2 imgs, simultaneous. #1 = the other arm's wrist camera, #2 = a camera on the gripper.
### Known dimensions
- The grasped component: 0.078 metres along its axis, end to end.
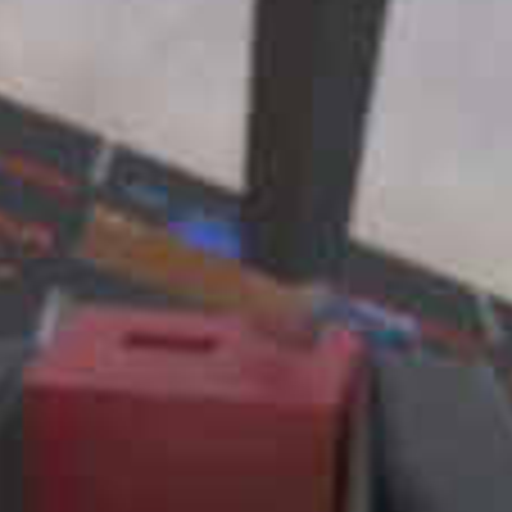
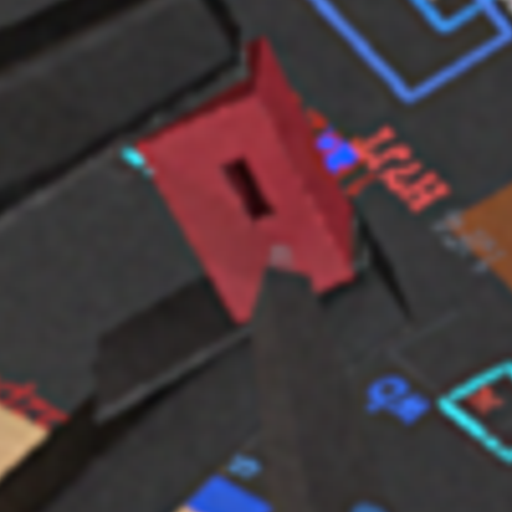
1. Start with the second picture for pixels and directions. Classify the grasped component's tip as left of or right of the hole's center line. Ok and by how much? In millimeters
right, 3.5 mm
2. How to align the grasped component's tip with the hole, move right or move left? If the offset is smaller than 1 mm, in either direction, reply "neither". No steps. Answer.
left
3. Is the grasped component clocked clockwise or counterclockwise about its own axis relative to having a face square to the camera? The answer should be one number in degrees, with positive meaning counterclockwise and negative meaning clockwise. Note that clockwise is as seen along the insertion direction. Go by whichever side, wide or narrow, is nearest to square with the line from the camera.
-26
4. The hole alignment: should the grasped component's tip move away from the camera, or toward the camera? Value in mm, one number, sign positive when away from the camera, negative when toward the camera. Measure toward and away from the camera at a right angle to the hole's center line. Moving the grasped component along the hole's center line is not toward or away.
-7.7
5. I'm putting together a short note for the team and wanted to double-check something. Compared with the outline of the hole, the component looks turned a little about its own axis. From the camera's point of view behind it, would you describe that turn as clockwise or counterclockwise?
Clockwise
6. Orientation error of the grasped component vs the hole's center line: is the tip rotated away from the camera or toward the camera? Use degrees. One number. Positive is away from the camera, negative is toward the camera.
0
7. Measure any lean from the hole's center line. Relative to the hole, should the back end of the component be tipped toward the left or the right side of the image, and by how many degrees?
Toward the left side, 9 degrees
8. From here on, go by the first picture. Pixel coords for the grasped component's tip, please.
(281,341)
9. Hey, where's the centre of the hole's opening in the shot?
(169,341)
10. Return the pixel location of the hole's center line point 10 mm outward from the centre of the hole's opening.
(166,211)
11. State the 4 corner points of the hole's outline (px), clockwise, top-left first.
(128,330), (219,337), (211,352), (119,345)
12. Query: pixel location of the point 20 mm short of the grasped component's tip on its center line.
(313,59)
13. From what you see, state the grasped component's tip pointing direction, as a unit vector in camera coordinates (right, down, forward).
[-0.12, 0.97, 0.22]
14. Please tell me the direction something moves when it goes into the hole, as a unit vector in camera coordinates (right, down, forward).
[-0.02, 0.94, 0.33]
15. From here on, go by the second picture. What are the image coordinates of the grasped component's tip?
(273,270)
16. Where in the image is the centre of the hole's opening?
(247,191)
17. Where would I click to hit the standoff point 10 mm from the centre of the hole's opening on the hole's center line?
(240,238)
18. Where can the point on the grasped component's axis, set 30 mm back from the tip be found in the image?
(312,444)
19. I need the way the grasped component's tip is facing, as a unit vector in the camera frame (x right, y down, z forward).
[-0.15, -0.57, 0.81]
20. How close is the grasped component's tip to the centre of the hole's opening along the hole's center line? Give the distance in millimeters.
1.2 mm
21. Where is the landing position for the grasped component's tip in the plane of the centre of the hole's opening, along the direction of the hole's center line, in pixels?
(274,264)
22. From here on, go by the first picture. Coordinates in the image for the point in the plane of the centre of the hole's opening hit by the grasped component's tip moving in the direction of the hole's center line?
(281,356)
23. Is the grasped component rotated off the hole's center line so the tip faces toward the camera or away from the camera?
toward
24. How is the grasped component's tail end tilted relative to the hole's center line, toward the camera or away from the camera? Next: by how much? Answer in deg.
away, 6°
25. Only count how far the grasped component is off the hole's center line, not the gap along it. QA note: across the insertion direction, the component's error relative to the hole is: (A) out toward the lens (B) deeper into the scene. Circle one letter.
A
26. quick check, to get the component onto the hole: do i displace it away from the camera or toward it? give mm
away from the camera, 2.9 mm
